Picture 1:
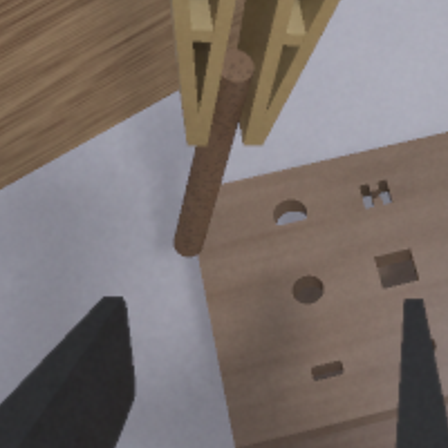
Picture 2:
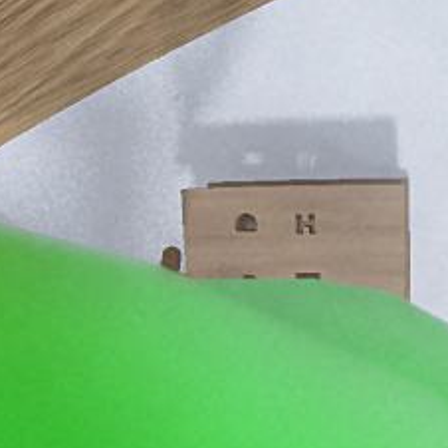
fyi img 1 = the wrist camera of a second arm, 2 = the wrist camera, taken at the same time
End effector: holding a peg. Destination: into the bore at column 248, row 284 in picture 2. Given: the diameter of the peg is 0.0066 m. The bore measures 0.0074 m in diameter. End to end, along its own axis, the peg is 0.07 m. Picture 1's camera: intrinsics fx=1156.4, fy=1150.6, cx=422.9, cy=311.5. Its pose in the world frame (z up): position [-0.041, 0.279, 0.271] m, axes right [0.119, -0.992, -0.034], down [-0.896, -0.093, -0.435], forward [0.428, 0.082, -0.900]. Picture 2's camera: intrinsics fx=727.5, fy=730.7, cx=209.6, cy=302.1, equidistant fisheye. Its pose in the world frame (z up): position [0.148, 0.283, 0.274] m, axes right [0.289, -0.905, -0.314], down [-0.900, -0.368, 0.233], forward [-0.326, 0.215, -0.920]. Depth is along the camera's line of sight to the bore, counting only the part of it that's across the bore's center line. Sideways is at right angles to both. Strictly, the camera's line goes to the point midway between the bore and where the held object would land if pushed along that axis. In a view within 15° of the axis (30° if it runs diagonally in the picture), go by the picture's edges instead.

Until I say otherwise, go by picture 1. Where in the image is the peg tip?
(188, 244)

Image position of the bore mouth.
(308, 289)

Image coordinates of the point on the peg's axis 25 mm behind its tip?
(202, 191)

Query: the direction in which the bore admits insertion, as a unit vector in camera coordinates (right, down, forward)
[0.03, 0.43, 0.90]

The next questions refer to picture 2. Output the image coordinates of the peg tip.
(172, 255)

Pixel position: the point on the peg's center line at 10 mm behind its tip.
(170, 263)

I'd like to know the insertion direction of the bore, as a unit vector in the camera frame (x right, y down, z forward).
[0.31, -0.23, 0.92]

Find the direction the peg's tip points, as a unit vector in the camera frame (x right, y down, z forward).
[0.00, -0.34, 0.94]

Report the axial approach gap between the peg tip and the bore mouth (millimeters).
11.4 mm

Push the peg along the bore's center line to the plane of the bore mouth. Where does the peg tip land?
(183, 249)

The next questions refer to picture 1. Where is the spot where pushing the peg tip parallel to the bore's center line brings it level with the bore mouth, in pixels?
(198, 267)

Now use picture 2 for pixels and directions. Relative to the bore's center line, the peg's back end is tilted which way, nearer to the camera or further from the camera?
nearer

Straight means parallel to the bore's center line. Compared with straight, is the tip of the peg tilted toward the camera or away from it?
The tip is tilted 12° away from the camera.

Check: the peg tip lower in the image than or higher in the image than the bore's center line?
higher

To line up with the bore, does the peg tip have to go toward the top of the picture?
no

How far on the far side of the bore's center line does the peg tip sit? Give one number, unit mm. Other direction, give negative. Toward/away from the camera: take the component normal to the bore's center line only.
14.2

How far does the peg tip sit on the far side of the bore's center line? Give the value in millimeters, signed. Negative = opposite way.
14.2

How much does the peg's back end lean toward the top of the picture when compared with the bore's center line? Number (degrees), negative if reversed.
-15

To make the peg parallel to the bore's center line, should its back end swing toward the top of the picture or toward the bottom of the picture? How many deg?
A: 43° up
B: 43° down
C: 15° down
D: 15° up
D

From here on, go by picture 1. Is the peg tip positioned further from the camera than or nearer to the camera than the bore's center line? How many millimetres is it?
further, 15.0 mm

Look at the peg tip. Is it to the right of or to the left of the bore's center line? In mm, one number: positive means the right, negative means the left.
-21.9

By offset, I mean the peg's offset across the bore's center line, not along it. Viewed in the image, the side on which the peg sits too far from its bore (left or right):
Left
